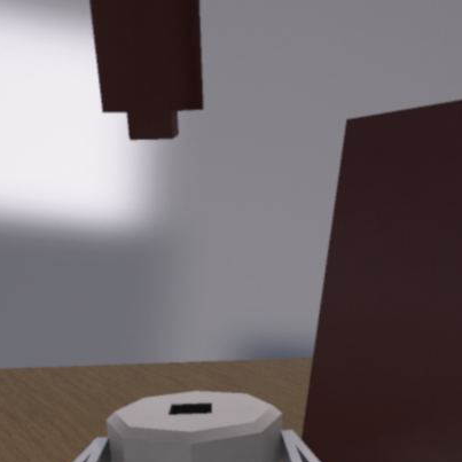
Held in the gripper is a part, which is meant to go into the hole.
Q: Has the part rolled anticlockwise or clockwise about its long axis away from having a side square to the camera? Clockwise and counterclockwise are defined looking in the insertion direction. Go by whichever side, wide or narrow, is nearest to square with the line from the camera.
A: clockwise

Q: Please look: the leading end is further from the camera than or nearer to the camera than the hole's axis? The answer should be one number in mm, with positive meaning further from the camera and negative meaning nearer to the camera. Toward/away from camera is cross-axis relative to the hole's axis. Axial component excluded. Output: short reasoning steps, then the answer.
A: Leading end at (154, 138), hole at (190, 408)
Gap along the axis ≈ 64.7 mm
Pushed straight in, it lands at (172, 422)
Its miss has a component of 12.4 px nearer to the camera
Scale that way ≈ 1.0 px/mm
Offset = 12.4 / 1.0 = 12.4 mm
So: -12.4

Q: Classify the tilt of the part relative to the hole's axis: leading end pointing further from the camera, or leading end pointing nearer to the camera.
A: further
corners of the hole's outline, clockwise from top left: (172, 404), (210, 403), (210, 412), (169, 414)
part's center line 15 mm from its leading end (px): (148, 57)
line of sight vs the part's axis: 86°
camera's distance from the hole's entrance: 15.3 cm
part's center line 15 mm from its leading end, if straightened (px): (150, 60)
